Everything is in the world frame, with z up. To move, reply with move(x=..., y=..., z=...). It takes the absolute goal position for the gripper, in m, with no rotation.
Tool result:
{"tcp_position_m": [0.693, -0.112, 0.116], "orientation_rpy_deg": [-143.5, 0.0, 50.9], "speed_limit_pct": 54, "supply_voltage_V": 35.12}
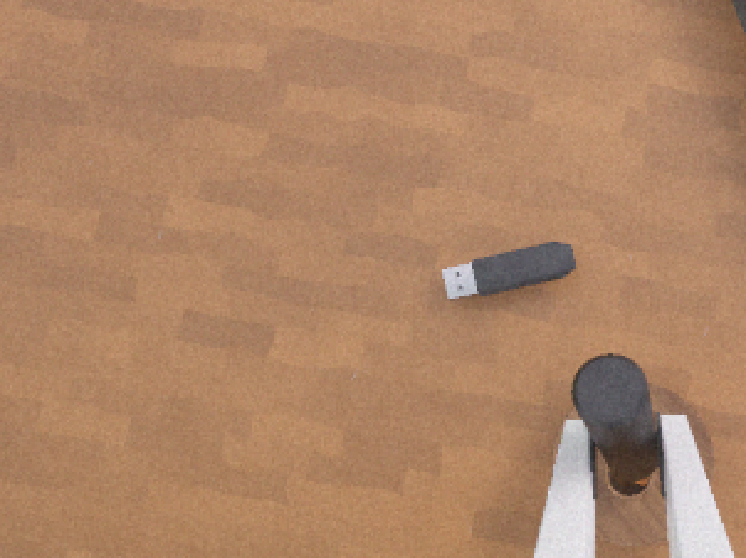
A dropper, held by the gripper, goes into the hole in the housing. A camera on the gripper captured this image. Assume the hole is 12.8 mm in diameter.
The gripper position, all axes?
[0.693, -0.112, 0.116]
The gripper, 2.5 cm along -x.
move(x=0.668, y=-0.112, z=0.116)
